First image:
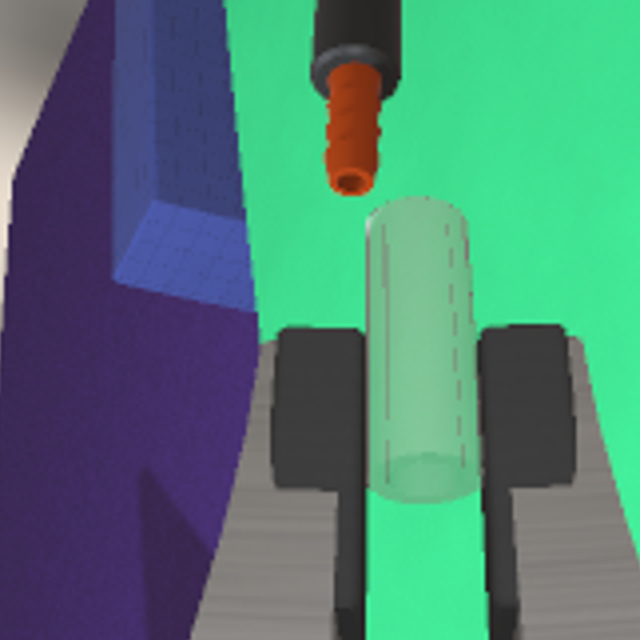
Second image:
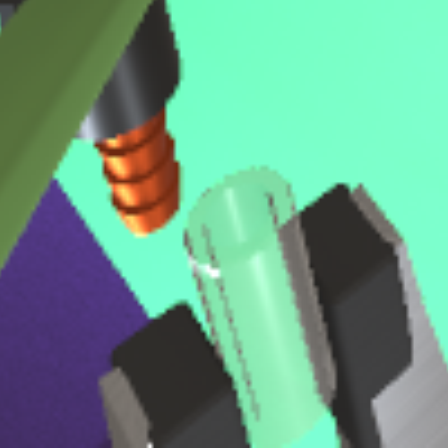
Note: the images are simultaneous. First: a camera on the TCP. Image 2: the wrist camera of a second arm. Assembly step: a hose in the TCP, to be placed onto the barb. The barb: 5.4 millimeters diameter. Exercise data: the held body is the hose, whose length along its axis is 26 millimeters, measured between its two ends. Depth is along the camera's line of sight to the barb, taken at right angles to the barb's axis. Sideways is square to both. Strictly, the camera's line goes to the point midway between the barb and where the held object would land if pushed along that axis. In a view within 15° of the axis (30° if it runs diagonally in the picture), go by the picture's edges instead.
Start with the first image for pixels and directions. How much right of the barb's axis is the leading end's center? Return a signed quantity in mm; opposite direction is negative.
6
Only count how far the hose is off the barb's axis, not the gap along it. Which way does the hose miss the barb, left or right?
right
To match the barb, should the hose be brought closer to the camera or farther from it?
Farther
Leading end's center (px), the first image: (416, 225)
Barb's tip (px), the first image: (351, 182)
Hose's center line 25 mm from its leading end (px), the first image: (425, 467)
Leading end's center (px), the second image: (238, 214)
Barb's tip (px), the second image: (153, 210)
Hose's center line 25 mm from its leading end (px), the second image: (284, 388)
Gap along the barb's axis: 6 mm
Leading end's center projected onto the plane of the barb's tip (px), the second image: (227, 168)
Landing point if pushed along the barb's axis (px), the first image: (415, 177)
